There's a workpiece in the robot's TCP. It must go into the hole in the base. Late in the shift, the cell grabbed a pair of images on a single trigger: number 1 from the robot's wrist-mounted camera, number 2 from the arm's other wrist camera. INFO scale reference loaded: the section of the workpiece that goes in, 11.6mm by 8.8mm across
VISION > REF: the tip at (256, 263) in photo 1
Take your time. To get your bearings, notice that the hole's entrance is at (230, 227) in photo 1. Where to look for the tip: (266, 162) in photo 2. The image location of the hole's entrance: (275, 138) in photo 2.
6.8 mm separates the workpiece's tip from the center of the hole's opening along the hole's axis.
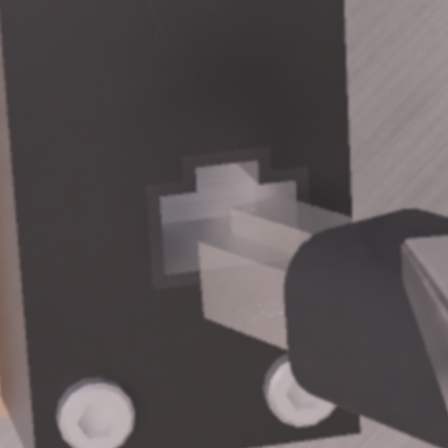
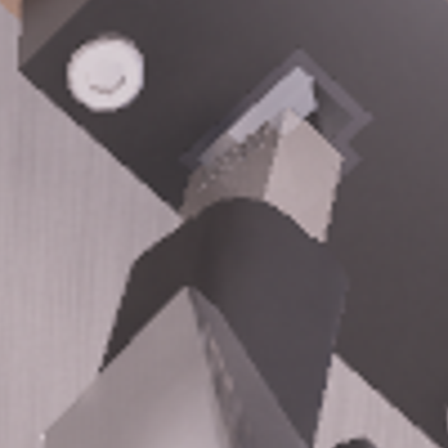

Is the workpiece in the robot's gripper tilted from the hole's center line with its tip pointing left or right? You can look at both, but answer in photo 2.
Right
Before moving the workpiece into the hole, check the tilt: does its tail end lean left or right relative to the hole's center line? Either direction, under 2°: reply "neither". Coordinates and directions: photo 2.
Left
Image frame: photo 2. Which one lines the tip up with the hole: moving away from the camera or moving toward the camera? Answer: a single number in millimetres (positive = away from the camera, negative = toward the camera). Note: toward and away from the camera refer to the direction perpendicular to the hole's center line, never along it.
0.8
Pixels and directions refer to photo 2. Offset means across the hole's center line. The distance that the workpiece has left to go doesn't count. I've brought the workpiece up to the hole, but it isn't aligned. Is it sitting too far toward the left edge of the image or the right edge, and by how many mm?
The left edge, 1.1 mm
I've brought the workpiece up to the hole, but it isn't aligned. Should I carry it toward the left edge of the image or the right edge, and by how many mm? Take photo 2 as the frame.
The right edge, 1.1 mm
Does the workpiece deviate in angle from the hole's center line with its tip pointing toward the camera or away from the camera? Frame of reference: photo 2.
Toward
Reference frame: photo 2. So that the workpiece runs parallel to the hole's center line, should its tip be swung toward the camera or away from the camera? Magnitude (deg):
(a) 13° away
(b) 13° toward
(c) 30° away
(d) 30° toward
a
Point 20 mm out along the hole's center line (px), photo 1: (291, 297)
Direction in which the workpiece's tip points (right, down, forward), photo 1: [-0.52, -0.19, 0.84]
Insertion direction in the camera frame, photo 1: [-0.19, -0.28, 0.94]
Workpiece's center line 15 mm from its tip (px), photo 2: (237, 276)
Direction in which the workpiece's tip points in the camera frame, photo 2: [0.30, -0.66, 0.69]
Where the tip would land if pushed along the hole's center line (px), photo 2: (260, 133)
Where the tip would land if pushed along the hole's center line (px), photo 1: (236, 241)
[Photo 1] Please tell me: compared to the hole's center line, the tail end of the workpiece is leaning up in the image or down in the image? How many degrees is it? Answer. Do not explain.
Up, 3°
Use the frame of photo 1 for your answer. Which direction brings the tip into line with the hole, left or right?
Left
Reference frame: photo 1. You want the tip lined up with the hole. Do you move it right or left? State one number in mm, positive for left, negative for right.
0.6
